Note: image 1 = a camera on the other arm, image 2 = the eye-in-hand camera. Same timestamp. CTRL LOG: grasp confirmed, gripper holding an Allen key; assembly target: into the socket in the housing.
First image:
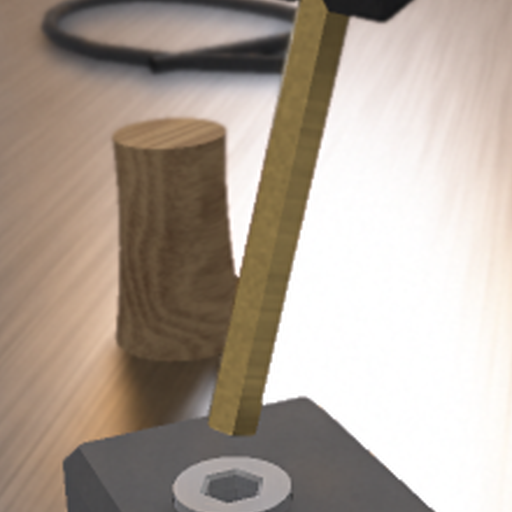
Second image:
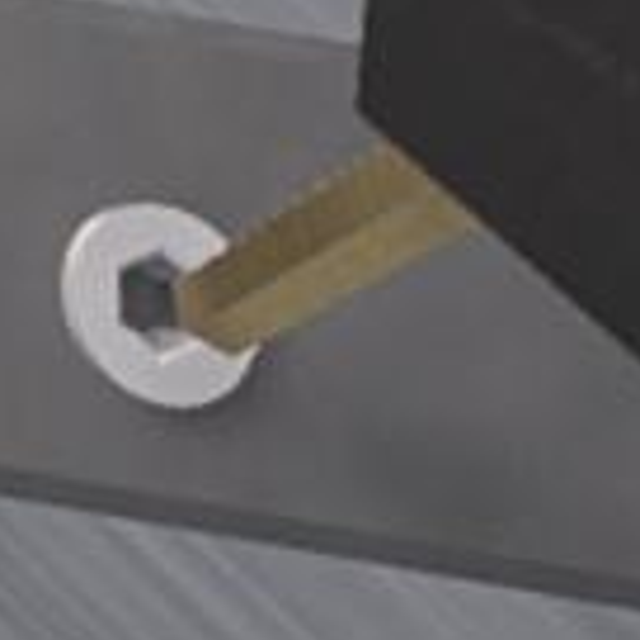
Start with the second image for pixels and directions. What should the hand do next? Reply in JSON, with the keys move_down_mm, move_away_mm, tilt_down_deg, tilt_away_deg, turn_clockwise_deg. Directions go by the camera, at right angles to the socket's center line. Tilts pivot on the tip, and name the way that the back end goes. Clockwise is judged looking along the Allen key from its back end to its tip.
{"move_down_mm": 0.1, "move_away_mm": 0.0, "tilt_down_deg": 17, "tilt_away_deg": 4, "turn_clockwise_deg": 9}
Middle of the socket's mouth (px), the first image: (232, 485)
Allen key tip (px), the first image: (230, 428)
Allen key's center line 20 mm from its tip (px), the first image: (274, 232)
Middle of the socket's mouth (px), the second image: (165, 304)
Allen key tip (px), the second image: (216, 310)
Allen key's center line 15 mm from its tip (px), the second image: (328, 243)
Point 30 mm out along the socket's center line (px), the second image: (456, 353)
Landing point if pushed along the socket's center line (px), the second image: (164, 301)
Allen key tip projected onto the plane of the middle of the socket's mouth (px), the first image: (233, 485)
